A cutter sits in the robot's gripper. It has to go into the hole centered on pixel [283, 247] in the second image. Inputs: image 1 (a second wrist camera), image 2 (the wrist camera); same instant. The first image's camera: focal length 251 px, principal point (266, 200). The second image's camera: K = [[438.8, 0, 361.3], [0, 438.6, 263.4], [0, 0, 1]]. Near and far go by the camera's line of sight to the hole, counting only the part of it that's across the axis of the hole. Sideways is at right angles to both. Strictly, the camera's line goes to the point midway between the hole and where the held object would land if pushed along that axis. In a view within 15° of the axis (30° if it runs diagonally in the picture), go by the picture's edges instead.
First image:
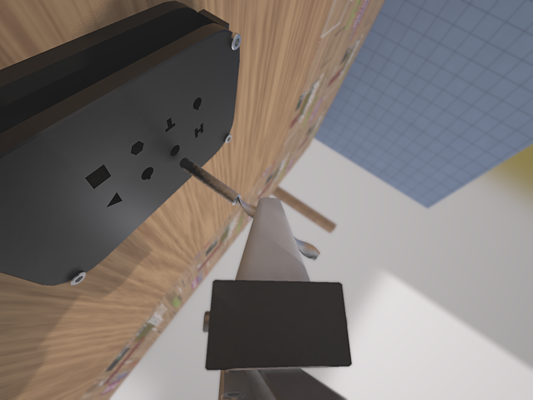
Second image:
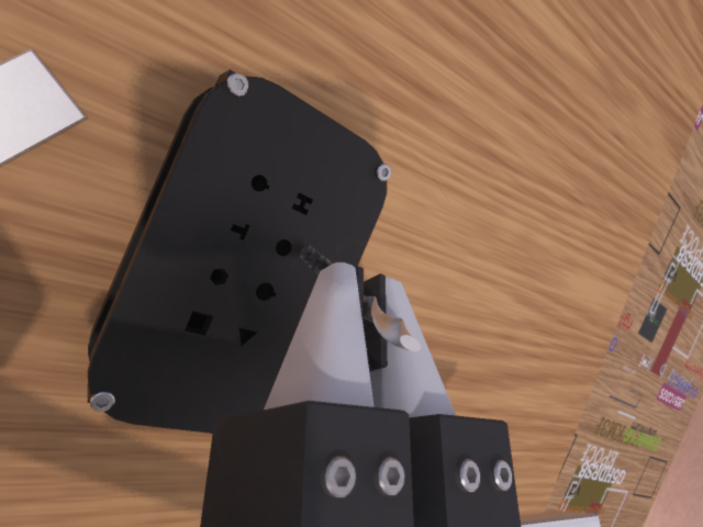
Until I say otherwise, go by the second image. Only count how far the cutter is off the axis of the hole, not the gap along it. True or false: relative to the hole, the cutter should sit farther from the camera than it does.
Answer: False
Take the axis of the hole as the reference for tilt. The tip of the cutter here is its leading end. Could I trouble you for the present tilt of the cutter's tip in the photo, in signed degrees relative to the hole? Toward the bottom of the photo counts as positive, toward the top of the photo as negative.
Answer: -5°
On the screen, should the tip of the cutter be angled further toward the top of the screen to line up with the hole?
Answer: No
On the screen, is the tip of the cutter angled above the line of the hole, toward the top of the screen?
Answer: Yes
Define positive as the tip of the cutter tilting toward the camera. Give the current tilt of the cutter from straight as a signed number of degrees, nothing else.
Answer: -7
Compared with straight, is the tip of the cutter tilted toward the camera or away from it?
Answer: The tip is tilted 7° away from the camera.
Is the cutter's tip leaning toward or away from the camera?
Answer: It's leaning away from the camera.
